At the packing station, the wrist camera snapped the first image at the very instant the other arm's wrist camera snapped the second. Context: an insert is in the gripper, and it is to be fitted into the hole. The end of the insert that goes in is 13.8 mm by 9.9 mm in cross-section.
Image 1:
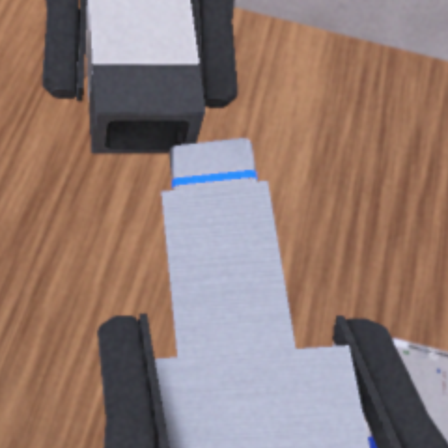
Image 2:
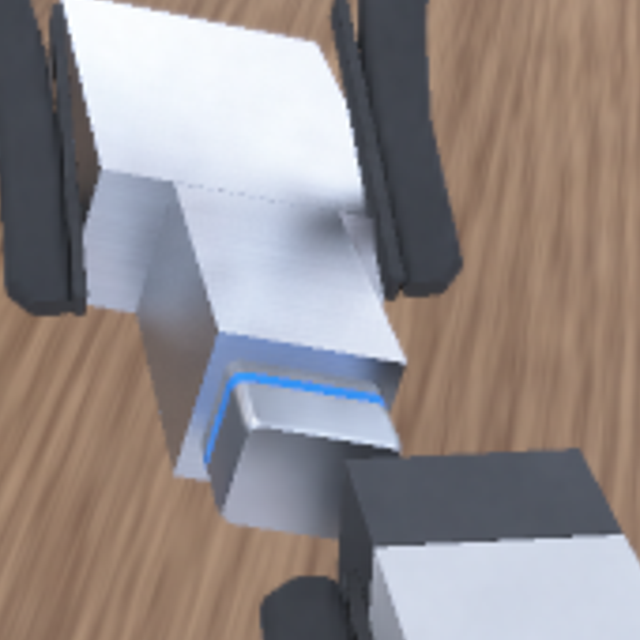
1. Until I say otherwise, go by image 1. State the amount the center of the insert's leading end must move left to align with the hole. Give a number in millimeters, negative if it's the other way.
11
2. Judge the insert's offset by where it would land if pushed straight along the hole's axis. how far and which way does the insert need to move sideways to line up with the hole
11 mm left
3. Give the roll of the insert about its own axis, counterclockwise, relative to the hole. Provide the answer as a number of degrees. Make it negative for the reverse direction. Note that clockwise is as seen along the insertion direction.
14
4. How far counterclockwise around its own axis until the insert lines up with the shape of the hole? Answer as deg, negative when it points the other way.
-14
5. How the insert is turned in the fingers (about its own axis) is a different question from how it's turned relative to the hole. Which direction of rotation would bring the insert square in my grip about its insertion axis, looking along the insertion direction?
Clockwise
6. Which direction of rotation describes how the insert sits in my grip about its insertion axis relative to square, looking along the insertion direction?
Counterclockwise
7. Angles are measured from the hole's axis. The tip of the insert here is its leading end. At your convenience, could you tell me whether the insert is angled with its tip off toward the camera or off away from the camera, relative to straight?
Toward
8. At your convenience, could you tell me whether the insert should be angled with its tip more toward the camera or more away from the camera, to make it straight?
Away
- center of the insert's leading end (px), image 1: [211, 153]
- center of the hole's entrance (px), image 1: [146, 135]
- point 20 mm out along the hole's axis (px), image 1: [156, 245]
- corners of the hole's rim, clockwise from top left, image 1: [107, 120], [190, 120], [183, 149], [104, 149]
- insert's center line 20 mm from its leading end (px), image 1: [226, 270]
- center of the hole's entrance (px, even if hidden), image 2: [454, 526]
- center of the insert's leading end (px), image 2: [311, 486]
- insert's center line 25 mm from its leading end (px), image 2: [254, 315]
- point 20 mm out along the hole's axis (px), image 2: [392, 371]
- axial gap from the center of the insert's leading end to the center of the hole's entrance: 4 mm
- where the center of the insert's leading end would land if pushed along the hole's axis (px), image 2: [322, 521]
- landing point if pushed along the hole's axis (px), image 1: [208, 131]
